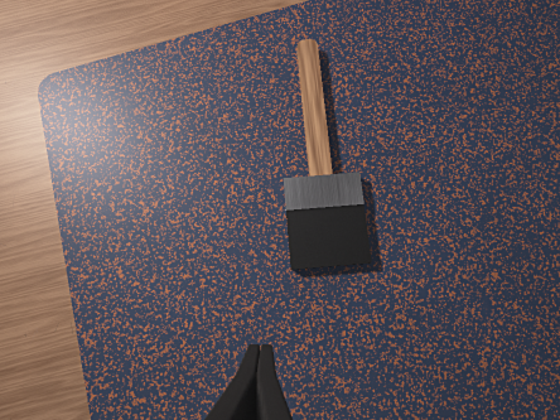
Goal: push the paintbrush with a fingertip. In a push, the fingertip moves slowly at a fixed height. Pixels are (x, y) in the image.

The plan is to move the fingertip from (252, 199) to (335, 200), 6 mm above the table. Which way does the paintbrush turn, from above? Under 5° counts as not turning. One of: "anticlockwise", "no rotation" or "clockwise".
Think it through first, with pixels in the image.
In the image, it goes mostly right.
The center of mass is at (320, 176).
The push's line passes below the center of mass.
Pushing right, below the center of mass, turns it counterclockwise.
Answer: anticlockwise
